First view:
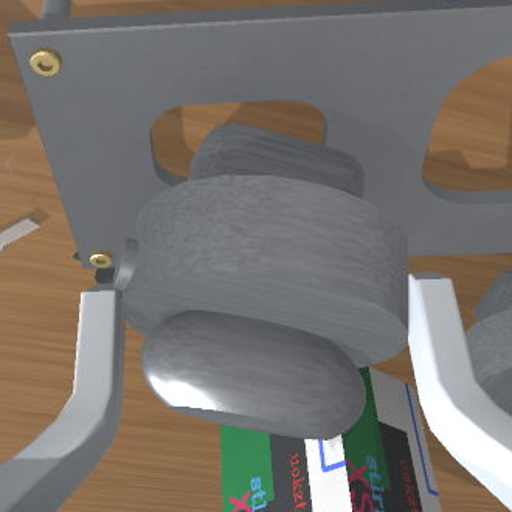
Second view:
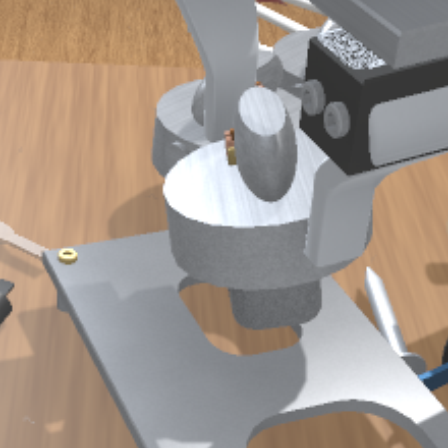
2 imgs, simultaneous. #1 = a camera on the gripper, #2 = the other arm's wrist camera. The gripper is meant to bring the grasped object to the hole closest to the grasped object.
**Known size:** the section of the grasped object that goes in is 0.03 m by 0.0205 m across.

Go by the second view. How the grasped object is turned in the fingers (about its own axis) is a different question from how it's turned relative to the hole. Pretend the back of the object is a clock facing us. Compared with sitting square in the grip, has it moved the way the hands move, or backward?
It has moved the way the hands move, 19°.
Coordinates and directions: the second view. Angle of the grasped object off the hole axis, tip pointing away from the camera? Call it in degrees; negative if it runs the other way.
-2
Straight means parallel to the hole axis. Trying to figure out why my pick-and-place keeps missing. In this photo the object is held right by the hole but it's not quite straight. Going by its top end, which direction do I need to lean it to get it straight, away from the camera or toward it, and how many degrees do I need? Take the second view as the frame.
Toward the camera, 2°
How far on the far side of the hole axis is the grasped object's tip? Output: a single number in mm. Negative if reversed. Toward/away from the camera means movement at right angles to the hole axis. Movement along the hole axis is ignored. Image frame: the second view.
-3.1
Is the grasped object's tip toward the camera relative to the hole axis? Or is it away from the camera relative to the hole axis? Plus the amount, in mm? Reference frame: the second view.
3.1 mm toward
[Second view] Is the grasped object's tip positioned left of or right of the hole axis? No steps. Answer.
right
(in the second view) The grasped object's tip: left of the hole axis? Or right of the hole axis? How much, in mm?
7.3 mm right
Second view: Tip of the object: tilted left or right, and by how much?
Right by 13°
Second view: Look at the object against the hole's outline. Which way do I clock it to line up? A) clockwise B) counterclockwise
B
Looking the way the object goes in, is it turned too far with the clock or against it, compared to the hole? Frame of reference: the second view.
With it
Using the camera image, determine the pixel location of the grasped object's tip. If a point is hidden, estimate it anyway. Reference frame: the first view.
(275, 164)
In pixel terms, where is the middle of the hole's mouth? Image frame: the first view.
(238, 148)
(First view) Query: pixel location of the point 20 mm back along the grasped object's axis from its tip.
(266, 263)
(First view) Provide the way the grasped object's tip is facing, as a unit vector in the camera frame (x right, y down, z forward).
[0.14, -0.87, 0.47]
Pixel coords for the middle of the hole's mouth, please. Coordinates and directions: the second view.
(238, 309)
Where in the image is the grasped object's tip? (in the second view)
(272, 294)
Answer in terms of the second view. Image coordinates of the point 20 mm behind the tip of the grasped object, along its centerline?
(268, 221)
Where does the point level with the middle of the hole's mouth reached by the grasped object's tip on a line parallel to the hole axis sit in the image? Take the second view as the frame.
(265, 321)
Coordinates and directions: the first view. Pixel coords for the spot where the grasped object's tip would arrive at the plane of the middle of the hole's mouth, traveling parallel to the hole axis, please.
(272, 131)
